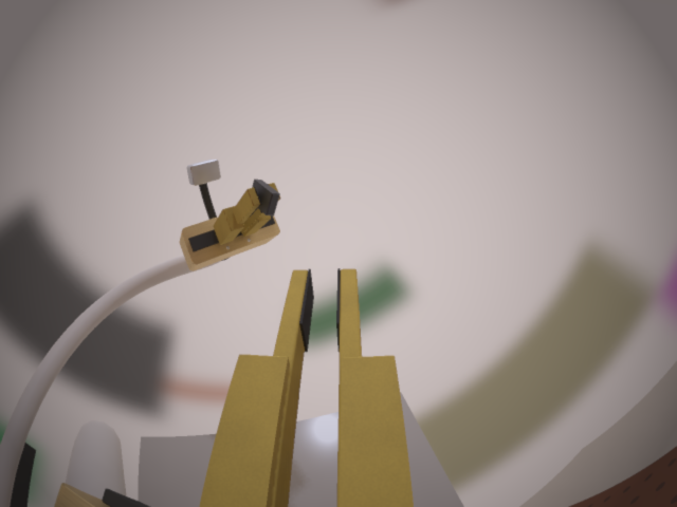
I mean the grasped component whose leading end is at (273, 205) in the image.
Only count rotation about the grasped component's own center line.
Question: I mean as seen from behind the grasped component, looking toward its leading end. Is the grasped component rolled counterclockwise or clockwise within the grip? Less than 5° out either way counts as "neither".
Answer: Counterclockwise

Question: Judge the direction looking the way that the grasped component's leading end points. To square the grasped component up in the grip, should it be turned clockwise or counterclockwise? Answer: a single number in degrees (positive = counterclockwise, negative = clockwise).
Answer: -16.0
